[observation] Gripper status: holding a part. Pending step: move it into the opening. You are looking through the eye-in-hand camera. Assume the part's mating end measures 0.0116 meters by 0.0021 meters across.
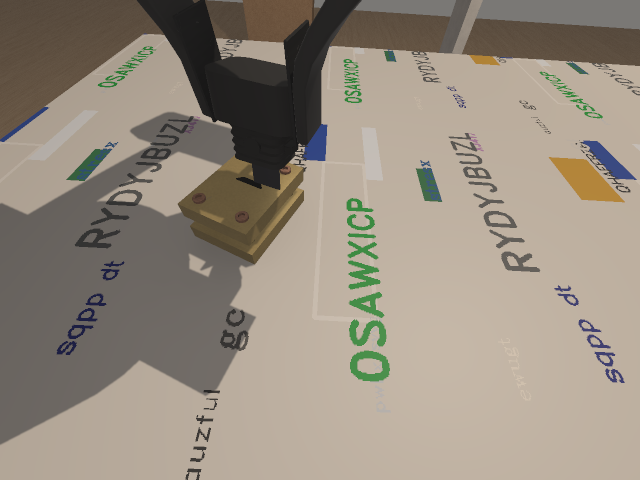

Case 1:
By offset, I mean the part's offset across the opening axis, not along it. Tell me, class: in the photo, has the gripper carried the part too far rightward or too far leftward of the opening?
It has carried it too far rightward.
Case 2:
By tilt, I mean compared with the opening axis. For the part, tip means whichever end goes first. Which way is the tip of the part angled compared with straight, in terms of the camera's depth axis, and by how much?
Toward the camera, 6°
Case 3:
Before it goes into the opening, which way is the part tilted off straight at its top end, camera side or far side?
Far side
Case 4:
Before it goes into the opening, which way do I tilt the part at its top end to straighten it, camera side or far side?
Camera side
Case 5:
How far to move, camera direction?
5.5 mm away from the camera.
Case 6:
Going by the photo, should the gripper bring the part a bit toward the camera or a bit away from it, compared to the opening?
A bit away from the camera, 5.5 mm.
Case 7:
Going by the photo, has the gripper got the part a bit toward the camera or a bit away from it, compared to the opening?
A bit toward the camera, 5.5 mm.
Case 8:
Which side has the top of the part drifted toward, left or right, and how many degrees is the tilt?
Right, 4°
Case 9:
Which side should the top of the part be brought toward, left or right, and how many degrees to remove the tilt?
Left, 4°
